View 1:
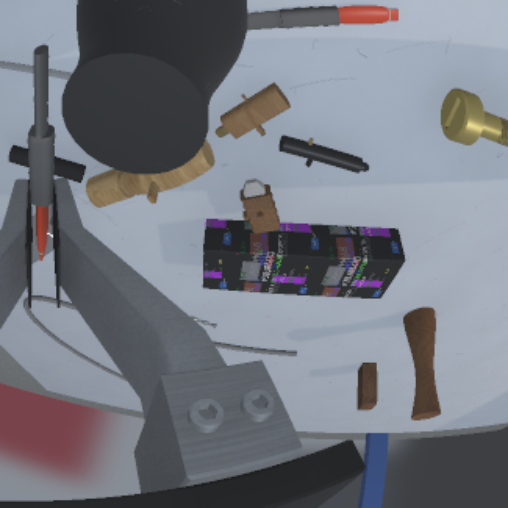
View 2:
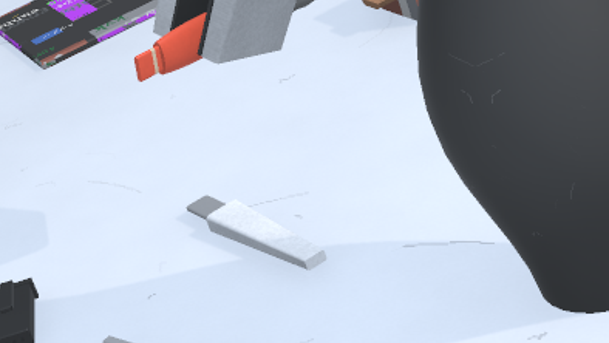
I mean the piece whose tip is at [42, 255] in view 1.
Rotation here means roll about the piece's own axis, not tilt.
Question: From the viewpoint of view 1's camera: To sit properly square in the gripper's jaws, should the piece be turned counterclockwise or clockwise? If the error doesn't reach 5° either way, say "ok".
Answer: counterclockwise

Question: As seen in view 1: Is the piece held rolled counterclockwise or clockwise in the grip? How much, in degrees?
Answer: 15.2° clockwise

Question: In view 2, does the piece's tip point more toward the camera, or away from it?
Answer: toward
